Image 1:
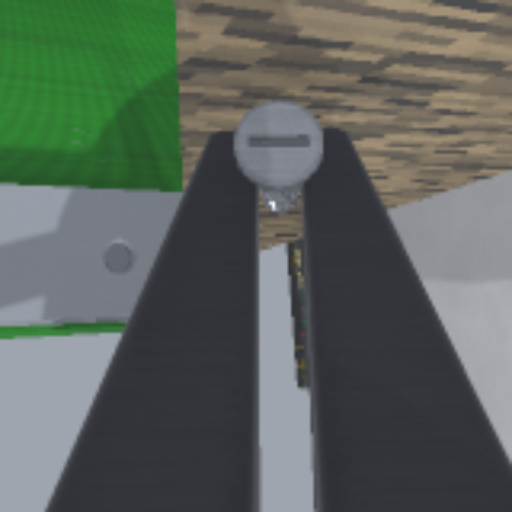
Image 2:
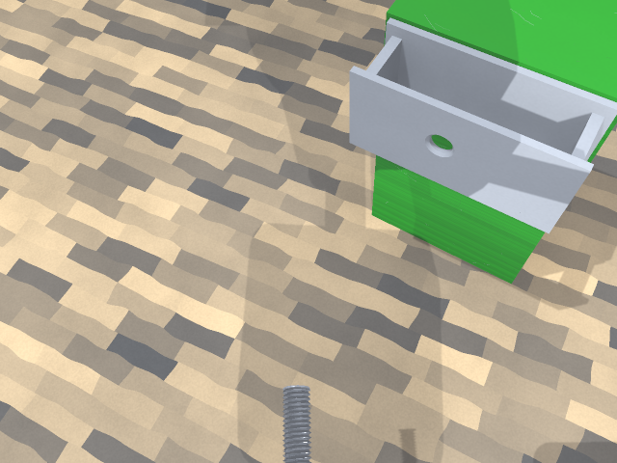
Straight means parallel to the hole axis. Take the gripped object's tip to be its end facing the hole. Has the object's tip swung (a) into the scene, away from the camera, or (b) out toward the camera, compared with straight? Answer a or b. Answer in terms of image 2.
a
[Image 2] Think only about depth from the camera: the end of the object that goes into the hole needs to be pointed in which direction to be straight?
Toward the camera
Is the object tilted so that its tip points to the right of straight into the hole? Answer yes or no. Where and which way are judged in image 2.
no
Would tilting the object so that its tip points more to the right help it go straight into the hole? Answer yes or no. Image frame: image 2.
yes
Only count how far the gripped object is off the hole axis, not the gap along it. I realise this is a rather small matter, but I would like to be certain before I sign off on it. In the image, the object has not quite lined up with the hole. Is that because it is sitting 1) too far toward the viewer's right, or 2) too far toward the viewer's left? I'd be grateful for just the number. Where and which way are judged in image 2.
1
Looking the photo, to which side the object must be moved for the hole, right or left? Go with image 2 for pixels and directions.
Left
